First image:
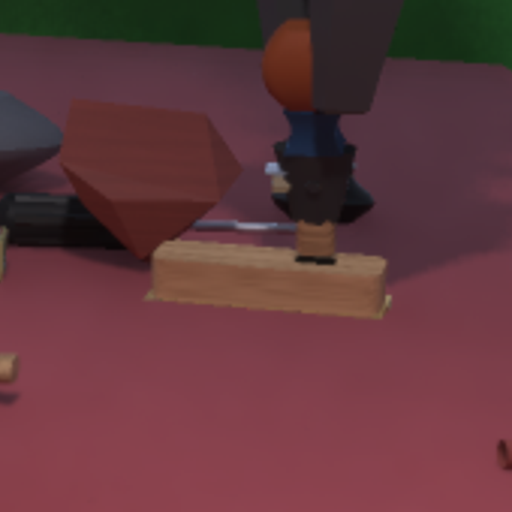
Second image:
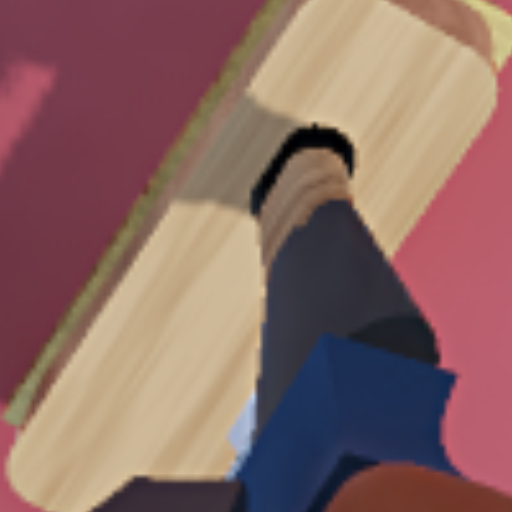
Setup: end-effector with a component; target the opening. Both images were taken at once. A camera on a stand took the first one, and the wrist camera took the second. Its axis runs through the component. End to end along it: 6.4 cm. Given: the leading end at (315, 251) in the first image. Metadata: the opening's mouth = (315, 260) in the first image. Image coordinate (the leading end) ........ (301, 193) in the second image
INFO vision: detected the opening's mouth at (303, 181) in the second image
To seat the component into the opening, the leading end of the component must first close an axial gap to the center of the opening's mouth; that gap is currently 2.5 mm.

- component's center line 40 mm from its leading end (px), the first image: (314, 113)
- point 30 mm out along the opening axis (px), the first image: (319, 150)
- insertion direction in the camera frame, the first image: [-0.05, 0.96, 0.28]
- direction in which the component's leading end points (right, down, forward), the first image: [-0.01, 0.89, 0.46]
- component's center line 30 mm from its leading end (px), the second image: (341, 428)
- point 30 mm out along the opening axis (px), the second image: (272, 373)
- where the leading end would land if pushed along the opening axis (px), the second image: (303, 180)
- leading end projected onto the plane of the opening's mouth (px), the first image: (315, 260)
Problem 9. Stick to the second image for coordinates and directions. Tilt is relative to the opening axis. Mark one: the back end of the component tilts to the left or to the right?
right
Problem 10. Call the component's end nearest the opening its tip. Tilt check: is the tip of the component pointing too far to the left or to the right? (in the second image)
left
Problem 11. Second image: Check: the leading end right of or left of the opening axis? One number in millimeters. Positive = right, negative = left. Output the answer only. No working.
0
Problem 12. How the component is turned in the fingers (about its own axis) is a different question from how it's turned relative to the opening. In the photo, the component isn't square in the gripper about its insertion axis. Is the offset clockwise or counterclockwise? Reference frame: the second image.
Clockwise
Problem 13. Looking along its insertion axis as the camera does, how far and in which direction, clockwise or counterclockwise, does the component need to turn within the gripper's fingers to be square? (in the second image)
It needs to turn 30° counterclockwise in the fingers.
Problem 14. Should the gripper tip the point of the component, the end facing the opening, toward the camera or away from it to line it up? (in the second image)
Away from it
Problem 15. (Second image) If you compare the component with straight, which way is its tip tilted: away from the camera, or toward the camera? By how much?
Toward the camera, 5 degrees
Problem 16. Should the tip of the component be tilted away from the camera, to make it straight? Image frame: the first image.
No
